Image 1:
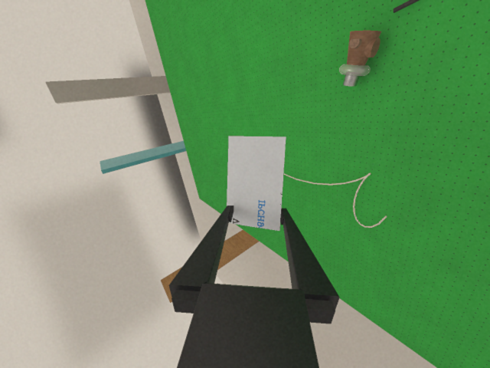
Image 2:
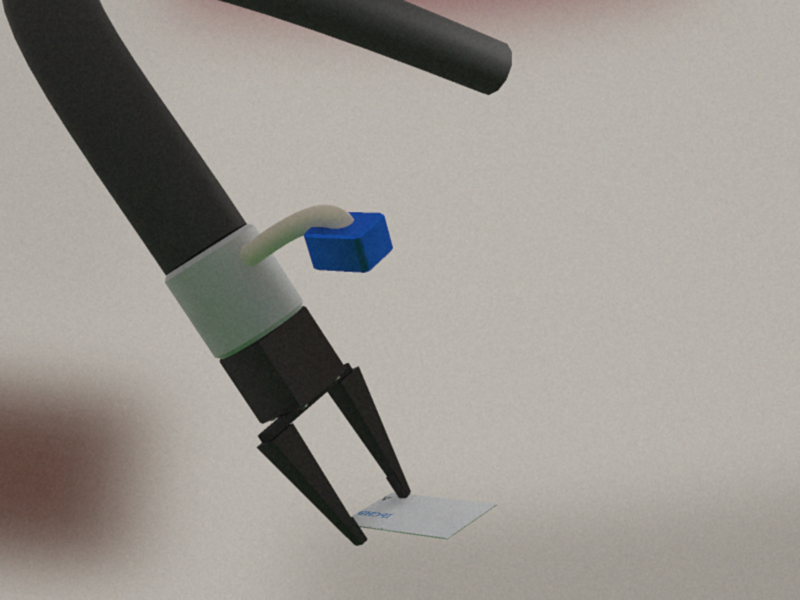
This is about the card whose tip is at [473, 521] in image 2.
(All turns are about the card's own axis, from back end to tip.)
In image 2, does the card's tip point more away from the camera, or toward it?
Toward
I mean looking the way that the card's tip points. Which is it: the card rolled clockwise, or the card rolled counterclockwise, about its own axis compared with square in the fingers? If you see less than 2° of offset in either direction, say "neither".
Counterclockwise
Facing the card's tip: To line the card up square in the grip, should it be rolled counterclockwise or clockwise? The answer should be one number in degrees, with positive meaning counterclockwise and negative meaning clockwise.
14
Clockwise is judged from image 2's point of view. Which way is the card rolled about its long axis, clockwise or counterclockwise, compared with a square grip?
Clockwise
